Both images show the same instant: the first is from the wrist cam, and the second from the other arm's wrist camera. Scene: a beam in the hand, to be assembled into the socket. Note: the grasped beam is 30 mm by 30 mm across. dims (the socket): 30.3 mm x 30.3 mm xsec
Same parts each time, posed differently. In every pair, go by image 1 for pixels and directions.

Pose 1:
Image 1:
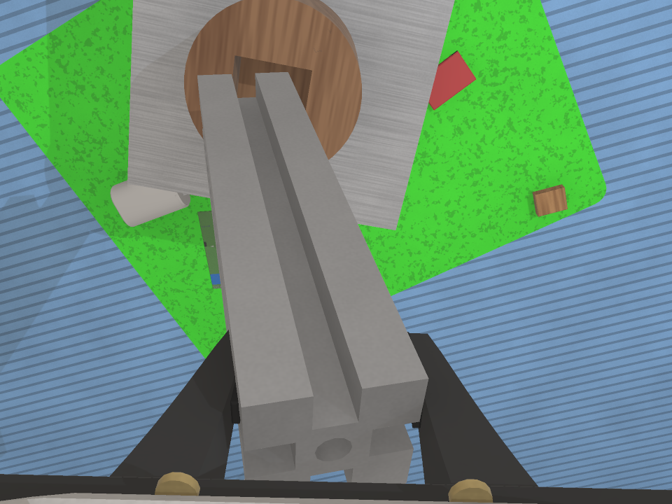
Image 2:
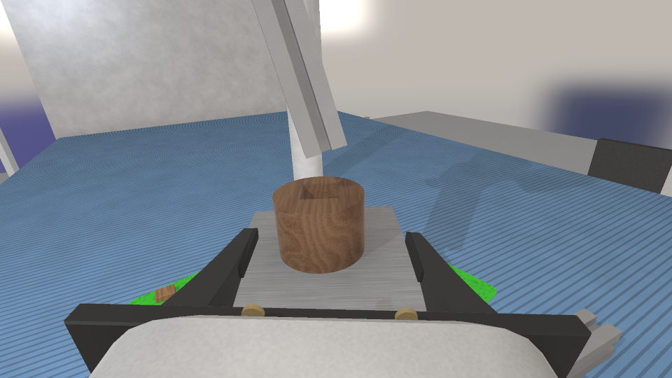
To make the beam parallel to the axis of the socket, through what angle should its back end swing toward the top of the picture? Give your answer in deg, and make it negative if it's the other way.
+10.7
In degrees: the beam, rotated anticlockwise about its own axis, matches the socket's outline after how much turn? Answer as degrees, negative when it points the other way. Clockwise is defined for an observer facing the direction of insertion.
-9.0
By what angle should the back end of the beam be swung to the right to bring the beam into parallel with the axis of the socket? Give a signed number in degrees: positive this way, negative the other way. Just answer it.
-13.5
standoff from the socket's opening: 33 mm

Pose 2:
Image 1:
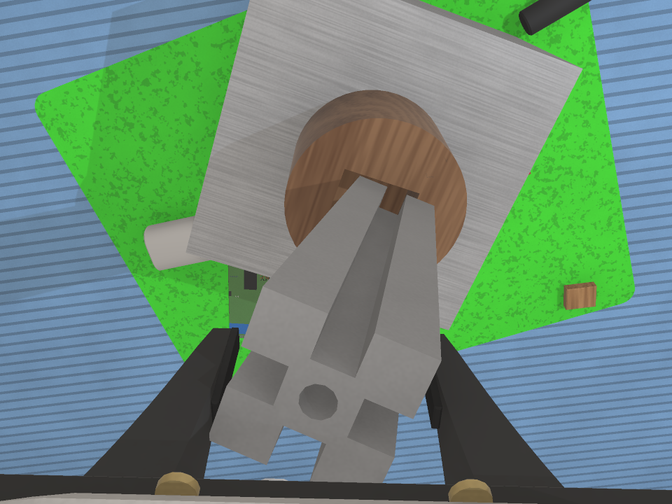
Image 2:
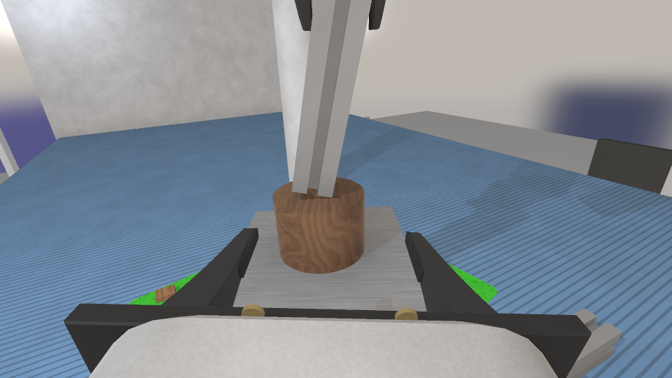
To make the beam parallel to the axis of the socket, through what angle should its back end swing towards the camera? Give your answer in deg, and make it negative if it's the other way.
-13.2
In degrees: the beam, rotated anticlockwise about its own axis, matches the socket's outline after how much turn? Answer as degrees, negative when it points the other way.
+1.2
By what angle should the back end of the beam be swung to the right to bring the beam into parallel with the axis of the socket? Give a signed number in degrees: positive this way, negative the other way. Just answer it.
+6.5
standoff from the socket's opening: 5 mm

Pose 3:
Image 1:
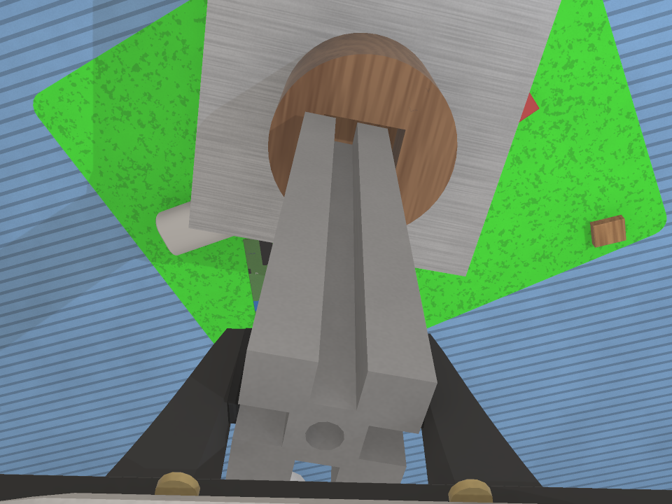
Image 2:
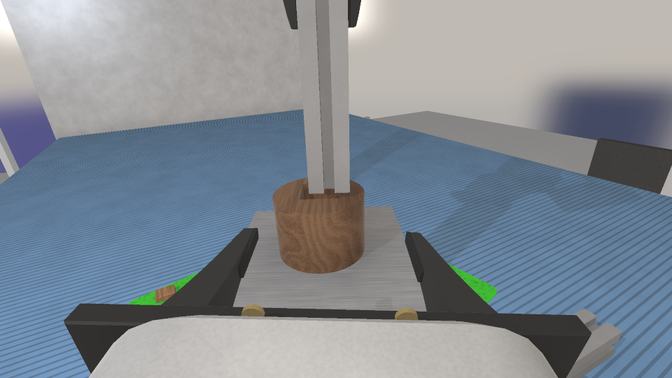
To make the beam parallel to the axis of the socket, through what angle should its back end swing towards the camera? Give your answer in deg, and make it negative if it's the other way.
0.0
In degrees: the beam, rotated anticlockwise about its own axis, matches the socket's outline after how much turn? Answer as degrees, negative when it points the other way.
+0.5
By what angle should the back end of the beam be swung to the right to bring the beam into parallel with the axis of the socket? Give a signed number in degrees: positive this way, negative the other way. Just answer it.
+0.5
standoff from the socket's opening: 4 mm

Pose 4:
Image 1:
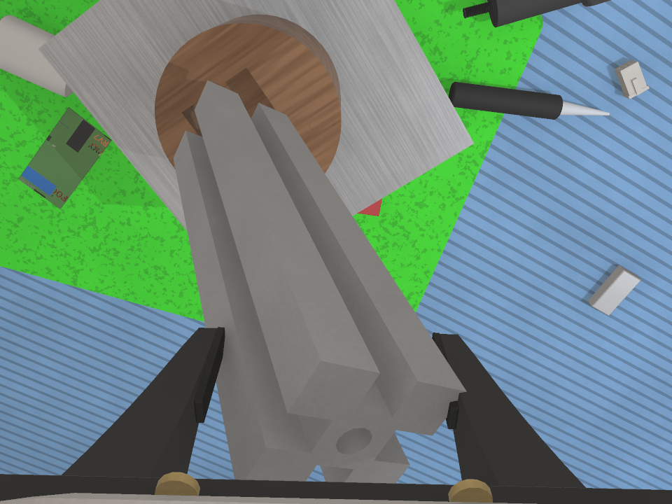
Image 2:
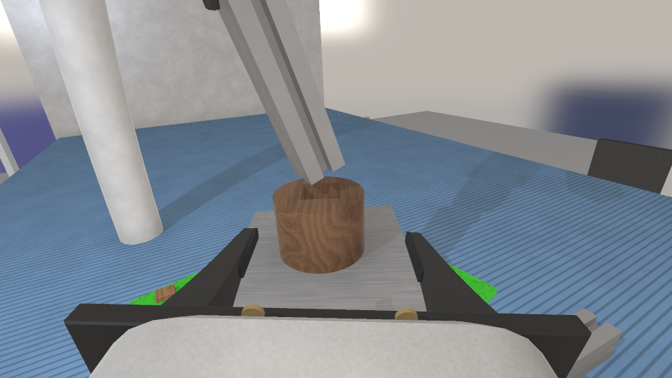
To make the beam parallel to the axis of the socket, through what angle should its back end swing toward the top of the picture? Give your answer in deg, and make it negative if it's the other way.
+8.5
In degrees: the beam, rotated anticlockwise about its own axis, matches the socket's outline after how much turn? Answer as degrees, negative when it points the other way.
-28.7
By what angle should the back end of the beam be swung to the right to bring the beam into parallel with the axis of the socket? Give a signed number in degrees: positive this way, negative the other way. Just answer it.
-17.3
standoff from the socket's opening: 18 mm

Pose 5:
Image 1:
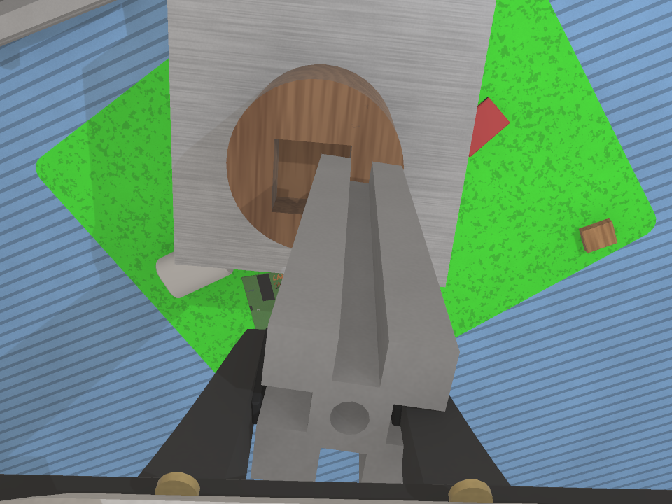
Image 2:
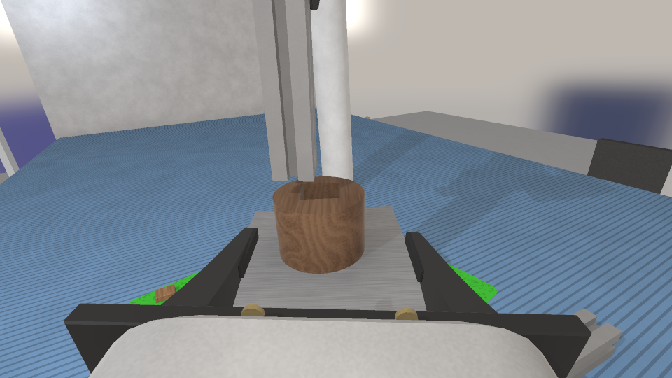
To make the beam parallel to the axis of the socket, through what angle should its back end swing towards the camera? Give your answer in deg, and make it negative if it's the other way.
-3.2
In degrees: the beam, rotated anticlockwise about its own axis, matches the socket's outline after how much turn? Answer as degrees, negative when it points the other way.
+3.3
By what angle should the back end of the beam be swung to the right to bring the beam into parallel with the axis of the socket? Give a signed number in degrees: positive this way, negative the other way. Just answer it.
+1.3
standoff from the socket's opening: 15 mm

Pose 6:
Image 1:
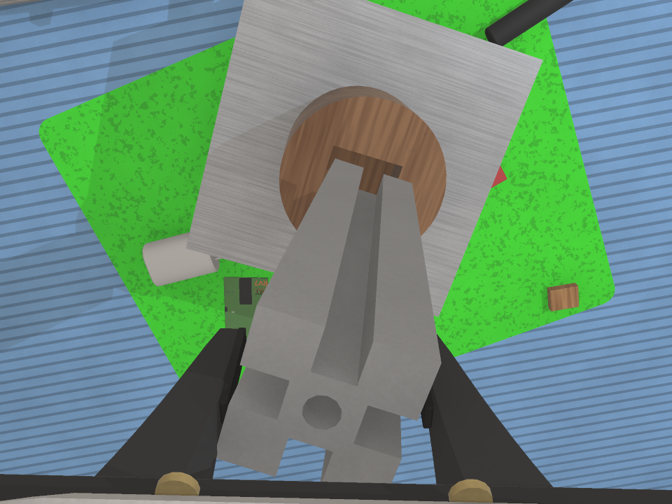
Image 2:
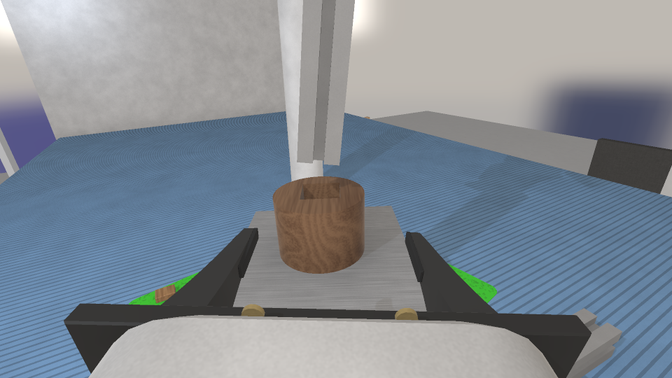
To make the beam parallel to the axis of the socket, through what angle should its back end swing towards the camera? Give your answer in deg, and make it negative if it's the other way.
-3.7
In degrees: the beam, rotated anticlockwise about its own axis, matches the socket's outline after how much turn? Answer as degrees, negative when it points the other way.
-0.2
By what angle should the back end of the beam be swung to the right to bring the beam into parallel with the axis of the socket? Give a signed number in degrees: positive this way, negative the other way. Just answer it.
+6.0
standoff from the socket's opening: 27 mm
